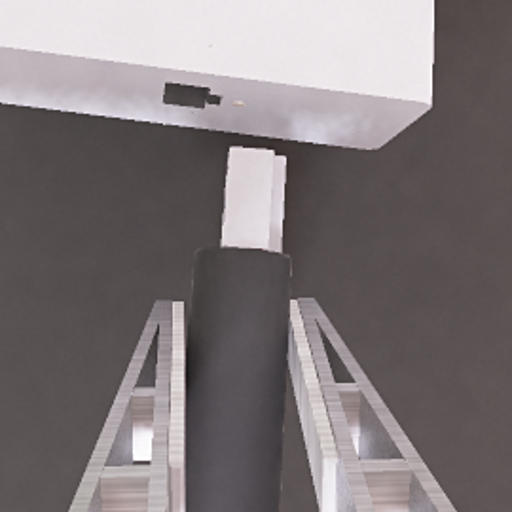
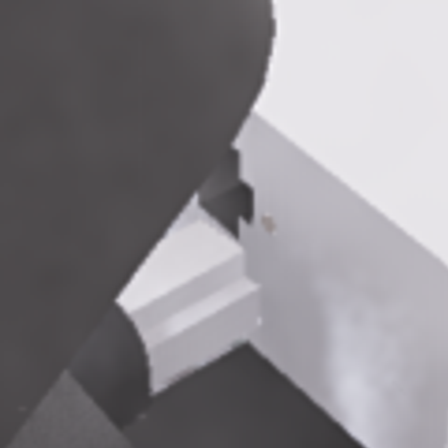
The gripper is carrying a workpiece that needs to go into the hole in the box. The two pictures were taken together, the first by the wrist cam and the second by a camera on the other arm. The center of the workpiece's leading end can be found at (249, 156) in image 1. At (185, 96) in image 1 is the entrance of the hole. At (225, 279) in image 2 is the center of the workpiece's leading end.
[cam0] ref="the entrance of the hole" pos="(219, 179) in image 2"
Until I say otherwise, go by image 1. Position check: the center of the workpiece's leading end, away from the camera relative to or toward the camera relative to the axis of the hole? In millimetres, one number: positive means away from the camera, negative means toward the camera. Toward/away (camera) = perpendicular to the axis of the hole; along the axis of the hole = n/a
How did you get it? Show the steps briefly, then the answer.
Image 1: tip at (249, 156), hole at (185, 96)
Image 2: tip at (225, 279), hole at (219, 179)
Let g be the gap along the axis, d the offset away from image 1's camera, and s the offset to the right in image 1
s ≈ 10.9 mm
In image 1 it looks 8.1 mm out along the axis: 0.96 g + 0.28 d - 0.01 s = 8.1
In image 2 it looks 9.2 mm across the axis (down is positive): 0.73 d + 0.69 s = 9.2
Solving: g = 7.9 mm, d = 2.3 mm
=> 2.3
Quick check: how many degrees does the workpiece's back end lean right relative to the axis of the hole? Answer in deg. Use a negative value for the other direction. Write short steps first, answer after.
Tip at (249, 156)
30 mm back along its center line: (236, 358)
If it were straight, that would be at (230, 357)
The difference has a component of 6.0 px right
At about 6.9 px/mm, that's 6.0 / 6.9 = 0.9 mm
Its back end leans asin(0.9 / 30) = 2° that way, so its tip points left
=> 2
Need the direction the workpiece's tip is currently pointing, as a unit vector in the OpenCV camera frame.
[0.08, -0.95, 0.30]
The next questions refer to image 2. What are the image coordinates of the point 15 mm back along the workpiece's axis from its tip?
(107, 344)
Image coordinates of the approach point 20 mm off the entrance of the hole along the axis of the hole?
(63, 256)
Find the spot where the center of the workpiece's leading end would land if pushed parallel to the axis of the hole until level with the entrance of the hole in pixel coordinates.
(286, 247)
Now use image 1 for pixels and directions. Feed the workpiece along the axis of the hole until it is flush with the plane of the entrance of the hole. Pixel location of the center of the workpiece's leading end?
(254, 107)
